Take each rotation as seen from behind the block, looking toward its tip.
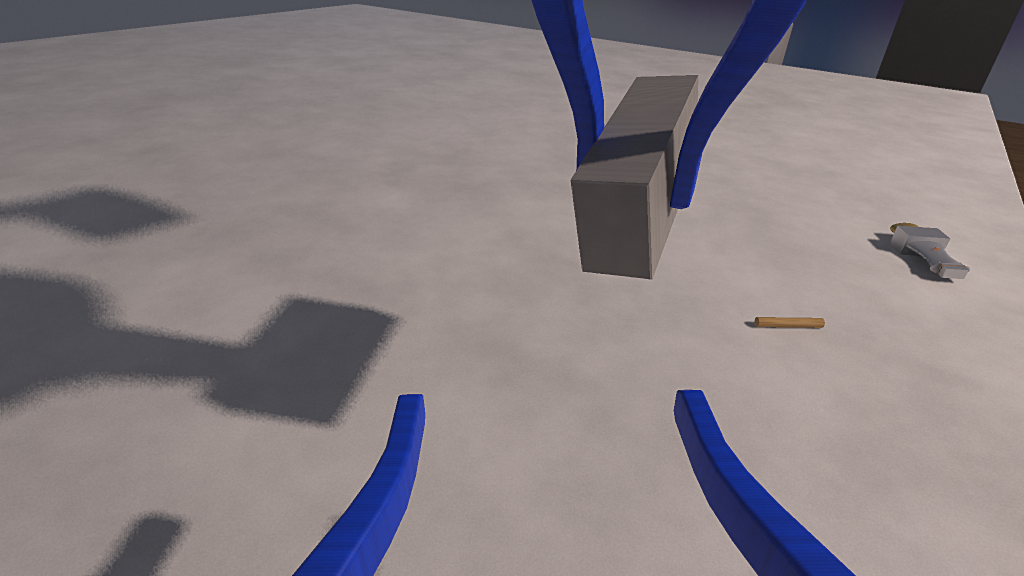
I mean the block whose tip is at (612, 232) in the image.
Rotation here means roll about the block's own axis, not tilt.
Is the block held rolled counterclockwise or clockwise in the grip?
clockwise
